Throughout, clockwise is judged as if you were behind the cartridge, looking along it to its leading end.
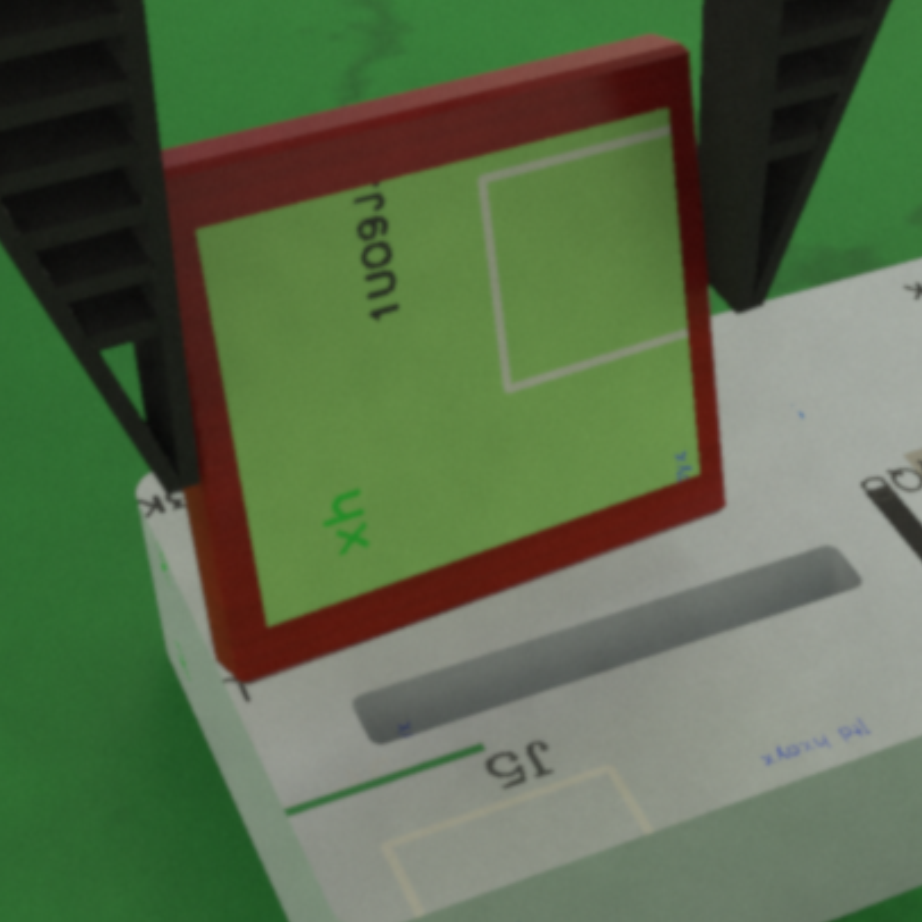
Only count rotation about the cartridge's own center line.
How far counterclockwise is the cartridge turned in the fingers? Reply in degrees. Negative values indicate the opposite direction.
4.7
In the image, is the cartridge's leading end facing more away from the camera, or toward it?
Away
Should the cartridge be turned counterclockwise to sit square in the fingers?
No
